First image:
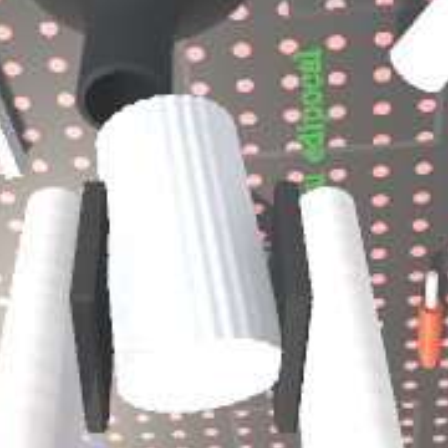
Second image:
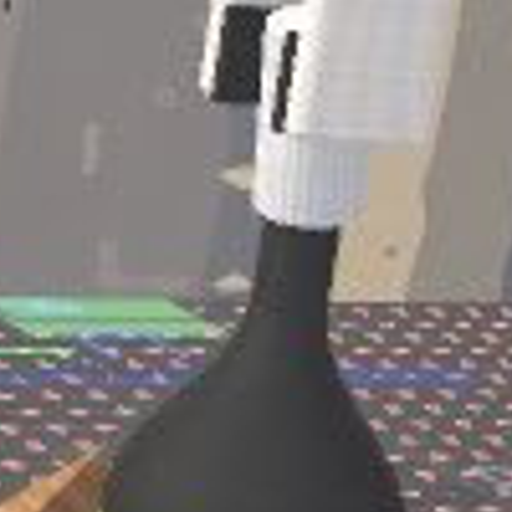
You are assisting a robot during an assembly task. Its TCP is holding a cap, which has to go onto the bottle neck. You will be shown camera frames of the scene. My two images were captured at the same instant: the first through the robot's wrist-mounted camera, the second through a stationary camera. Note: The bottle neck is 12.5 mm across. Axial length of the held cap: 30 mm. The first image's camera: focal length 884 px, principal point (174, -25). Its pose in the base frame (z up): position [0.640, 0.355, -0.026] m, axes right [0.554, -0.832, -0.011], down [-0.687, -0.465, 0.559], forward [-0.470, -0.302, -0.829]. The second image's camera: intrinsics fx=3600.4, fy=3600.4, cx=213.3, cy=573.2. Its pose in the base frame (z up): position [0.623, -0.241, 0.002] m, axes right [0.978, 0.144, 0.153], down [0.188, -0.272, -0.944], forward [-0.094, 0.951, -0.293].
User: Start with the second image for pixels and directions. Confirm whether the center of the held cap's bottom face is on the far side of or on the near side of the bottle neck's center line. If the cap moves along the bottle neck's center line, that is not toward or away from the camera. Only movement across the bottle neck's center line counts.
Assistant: near side

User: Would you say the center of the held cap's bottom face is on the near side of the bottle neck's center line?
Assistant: yes

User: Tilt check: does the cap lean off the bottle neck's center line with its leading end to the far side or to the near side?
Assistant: far side

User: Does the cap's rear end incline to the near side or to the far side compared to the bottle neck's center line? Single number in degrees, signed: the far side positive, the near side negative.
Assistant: -12

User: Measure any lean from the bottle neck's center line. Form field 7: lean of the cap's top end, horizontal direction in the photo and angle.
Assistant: Left, 4°

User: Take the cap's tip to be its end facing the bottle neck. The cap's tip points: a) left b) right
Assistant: b
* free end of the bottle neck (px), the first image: (123, 102)
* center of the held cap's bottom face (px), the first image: (166, 138)
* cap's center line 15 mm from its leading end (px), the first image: (183, 246)
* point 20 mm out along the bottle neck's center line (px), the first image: (113, 226)
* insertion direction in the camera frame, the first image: [0.01, -0.56, 0.83]
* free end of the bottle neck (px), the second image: (302, 222)
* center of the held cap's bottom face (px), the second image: (308, 205)
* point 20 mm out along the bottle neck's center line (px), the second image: (323, 98)
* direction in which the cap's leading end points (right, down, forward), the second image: [-0.06, 0.87, 0.48]
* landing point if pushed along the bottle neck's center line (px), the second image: (304, 230)
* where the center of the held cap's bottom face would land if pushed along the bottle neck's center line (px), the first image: (166, 116)
